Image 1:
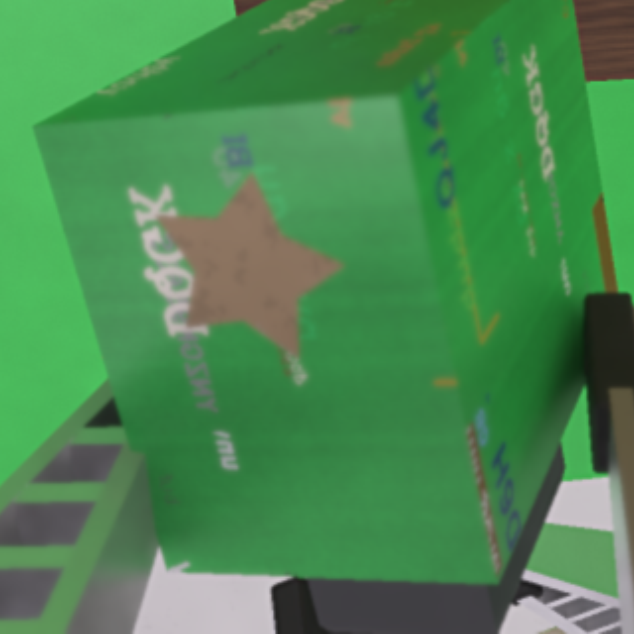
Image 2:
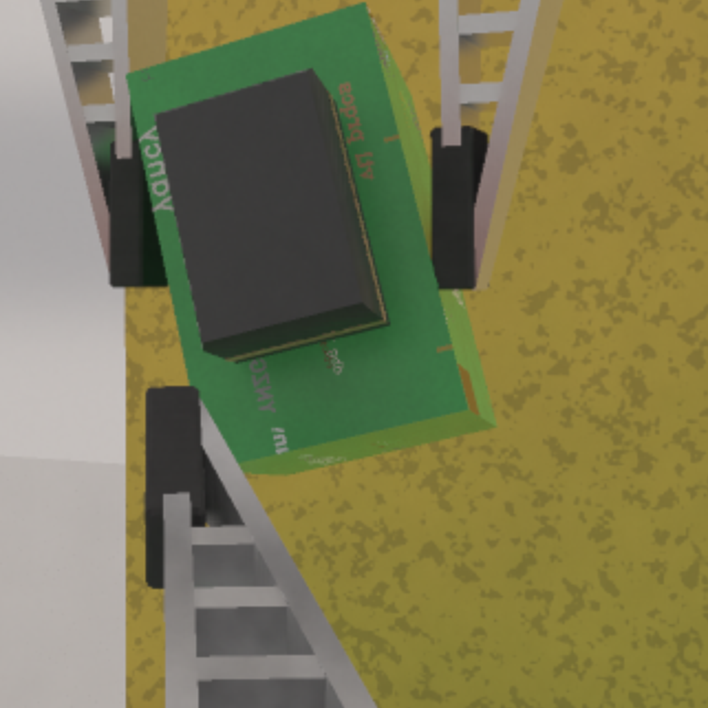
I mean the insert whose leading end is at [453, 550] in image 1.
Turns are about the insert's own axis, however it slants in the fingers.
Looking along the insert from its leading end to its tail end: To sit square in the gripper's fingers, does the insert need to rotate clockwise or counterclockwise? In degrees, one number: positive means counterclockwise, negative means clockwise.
-16.0
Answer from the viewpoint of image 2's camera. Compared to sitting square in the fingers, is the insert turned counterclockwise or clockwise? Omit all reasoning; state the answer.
Counterclockwise
